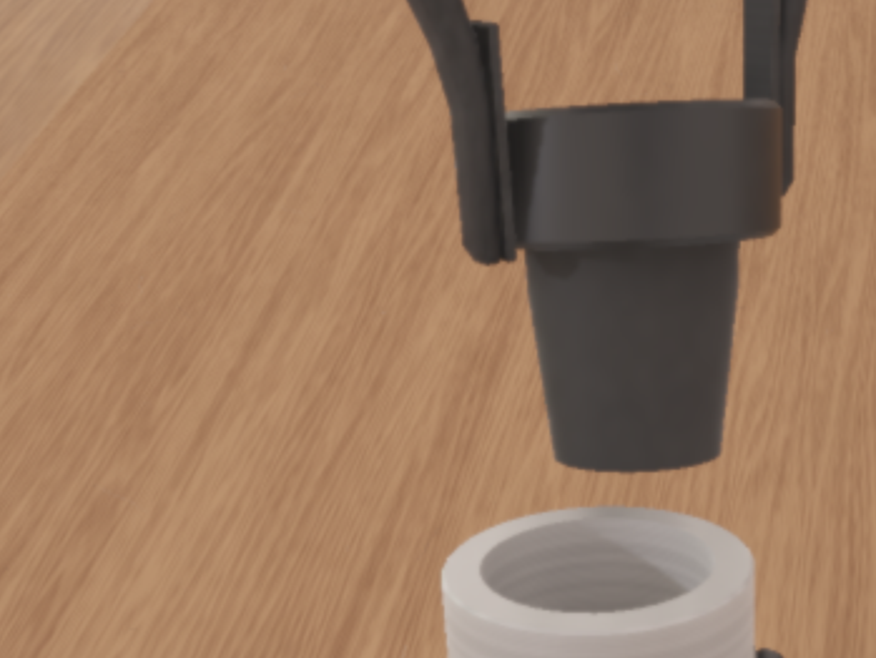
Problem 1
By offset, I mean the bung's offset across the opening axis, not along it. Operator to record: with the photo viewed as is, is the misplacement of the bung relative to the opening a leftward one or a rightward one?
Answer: Rightward
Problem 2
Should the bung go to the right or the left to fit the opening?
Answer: It should go to the left.
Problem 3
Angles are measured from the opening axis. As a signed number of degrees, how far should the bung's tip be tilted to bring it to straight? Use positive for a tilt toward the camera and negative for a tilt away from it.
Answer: -7°
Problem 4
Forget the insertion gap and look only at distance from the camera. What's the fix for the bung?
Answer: Move it toward the camera.
